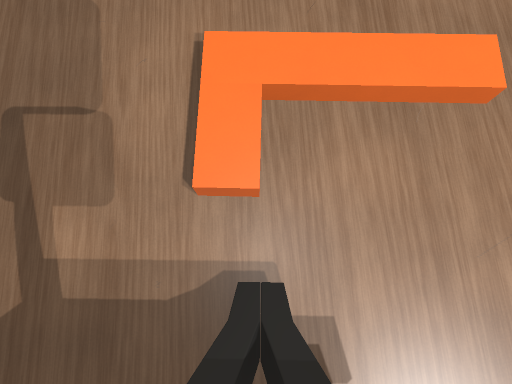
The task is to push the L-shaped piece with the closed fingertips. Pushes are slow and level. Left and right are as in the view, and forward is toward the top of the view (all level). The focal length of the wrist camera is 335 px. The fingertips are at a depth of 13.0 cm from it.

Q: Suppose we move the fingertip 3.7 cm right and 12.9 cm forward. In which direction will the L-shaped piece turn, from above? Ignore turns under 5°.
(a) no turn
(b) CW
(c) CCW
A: a
